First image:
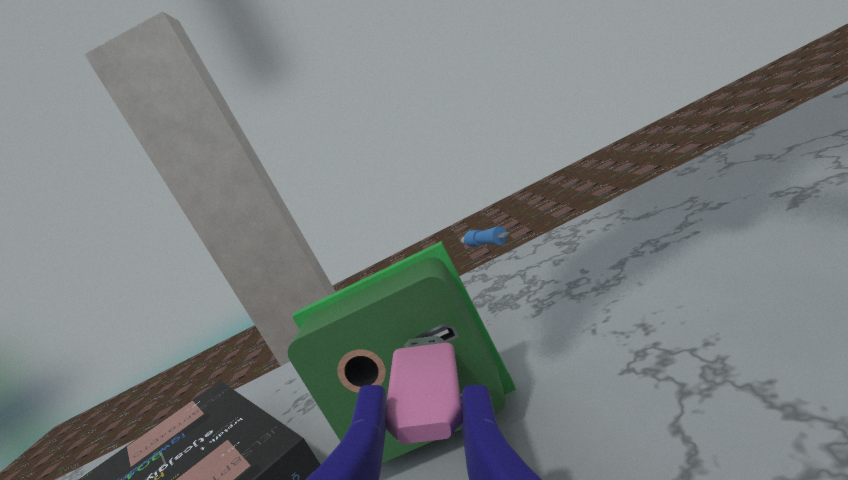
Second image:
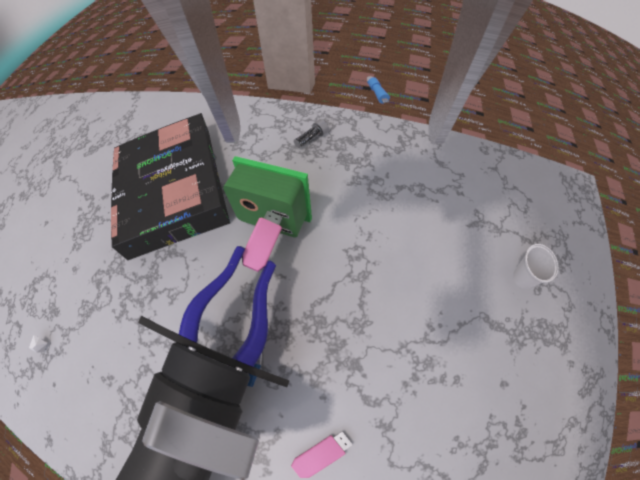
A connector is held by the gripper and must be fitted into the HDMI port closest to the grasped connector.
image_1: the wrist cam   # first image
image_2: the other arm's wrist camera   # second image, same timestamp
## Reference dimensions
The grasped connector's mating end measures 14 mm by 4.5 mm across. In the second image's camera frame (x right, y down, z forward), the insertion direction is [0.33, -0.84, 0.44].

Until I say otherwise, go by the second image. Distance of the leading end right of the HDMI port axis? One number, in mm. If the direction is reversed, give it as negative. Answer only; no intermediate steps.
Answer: -3.7
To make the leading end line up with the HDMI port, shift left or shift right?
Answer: Right
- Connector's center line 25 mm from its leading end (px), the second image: [263, 239]
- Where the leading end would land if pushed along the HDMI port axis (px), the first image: [424, 339]
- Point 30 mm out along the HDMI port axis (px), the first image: [434, 382]
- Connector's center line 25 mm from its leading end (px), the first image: [423, 379]
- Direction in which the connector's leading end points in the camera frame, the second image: [0.32, -0.84, 0.44]
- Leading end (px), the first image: [423, 342]
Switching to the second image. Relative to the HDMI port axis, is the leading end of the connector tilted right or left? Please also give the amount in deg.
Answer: 1° left
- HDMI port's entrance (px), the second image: [279, 213]
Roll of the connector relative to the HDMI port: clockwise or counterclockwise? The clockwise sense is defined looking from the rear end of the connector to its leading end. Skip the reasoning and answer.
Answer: Clockwise
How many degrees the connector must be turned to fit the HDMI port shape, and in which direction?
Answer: 19° counterclockwise
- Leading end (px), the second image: [274, 214]
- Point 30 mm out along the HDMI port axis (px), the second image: [265, 244]
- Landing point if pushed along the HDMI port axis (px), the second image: [275, 212]
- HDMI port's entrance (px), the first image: [434, 338]
